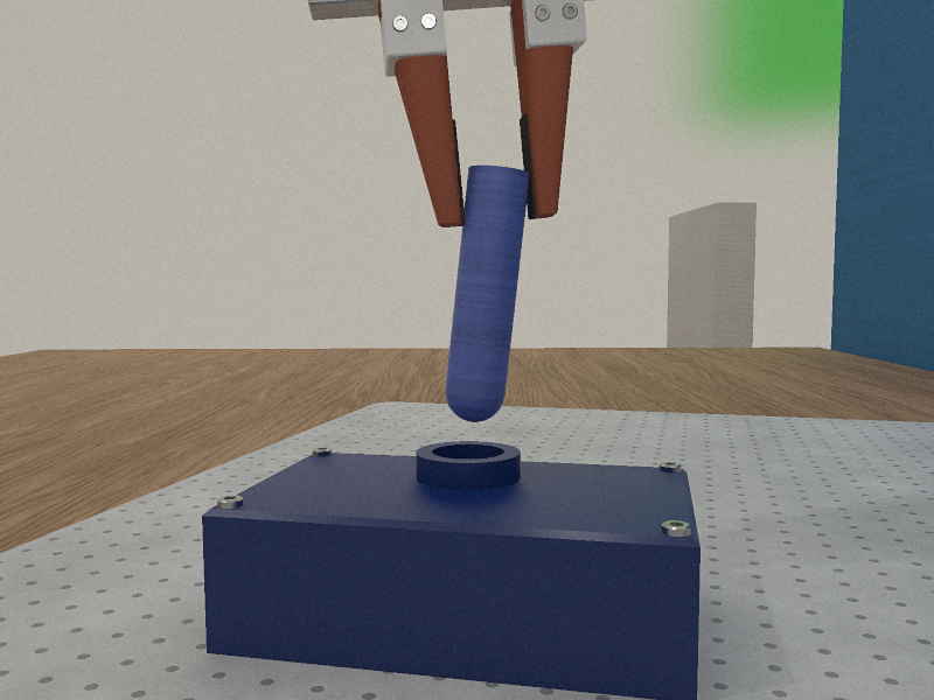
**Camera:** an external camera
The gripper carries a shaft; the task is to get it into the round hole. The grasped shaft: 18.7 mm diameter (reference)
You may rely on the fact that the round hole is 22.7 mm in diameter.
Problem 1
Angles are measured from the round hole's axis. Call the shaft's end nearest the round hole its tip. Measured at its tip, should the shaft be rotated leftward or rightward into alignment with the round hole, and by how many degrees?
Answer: Rightward, 6°
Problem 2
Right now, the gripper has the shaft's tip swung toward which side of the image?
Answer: Left
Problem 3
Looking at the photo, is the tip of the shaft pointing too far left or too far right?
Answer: It's pointing too far left.
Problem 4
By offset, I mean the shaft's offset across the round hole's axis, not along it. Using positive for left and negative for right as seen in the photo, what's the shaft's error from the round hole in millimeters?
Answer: -1 mm
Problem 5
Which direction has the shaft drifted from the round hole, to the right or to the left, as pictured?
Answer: It has drifted to the right.
